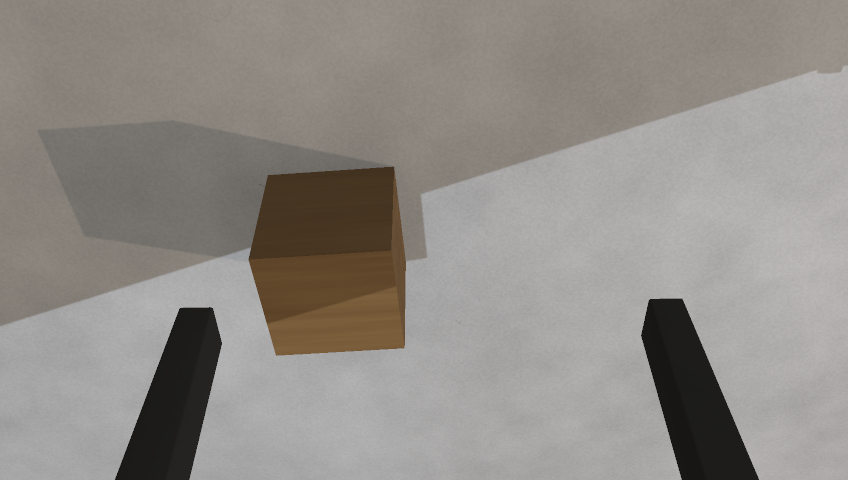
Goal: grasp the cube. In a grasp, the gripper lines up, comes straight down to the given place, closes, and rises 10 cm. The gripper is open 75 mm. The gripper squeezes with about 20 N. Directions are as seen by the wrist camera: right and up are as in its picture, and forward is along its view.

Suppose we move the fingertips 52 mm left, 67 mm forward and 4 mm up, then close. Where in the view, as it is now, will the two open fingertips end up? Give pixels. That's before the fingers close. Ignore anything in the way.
[81, 284] and [373, 278]

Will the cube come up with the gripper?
No

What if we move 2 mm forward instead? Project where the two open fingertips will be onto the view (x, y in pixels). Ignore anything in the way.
[220, 325] and [641, 317]

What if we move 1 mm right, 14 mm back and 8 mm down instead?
[199, 387] and [672, 379]
